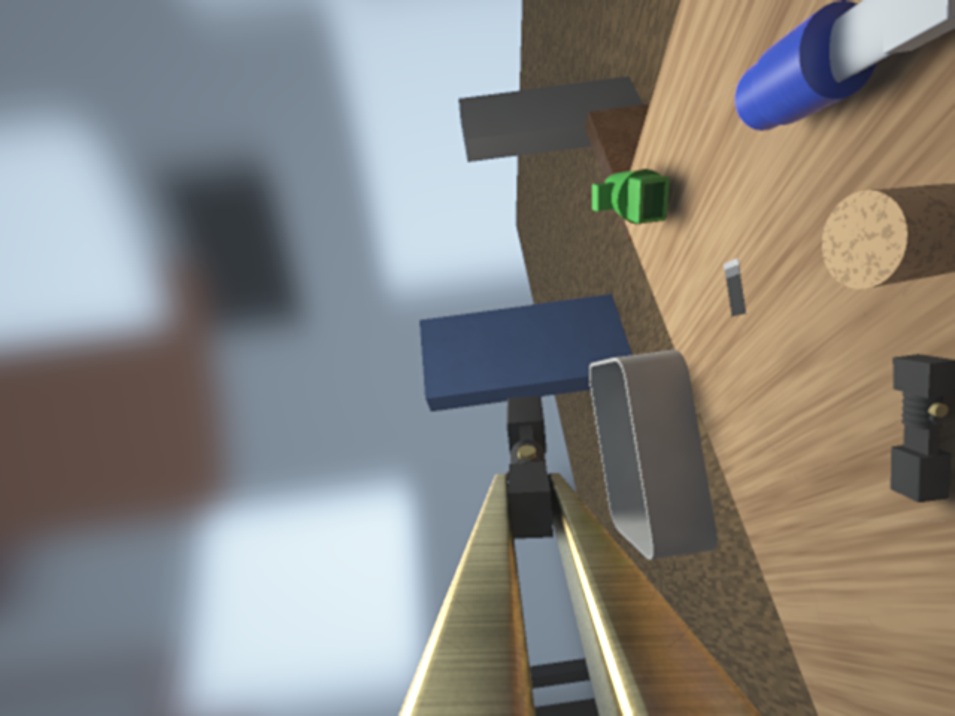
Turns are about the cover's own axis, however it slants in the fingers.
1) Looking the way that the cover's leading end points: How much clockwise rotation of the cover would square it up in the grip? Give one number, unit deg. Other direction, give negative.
6
